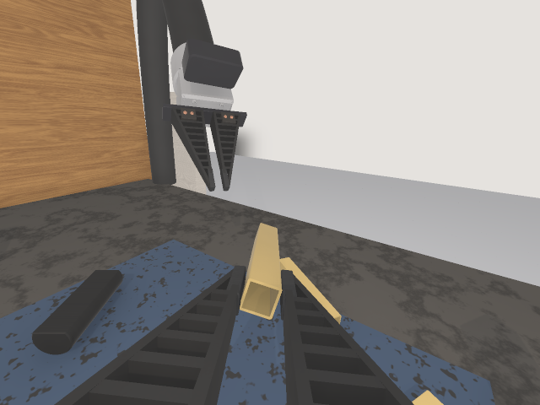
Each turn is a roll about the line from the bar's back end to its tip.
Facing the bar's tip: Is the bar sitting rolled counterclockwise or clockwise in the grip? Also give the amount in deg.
counterclockwise, 14°
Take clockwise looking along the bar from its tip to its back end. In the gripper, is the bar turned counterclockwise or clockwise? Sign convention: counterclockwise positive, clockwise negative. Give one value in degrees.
14
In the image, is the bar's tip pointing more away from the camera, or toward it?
away
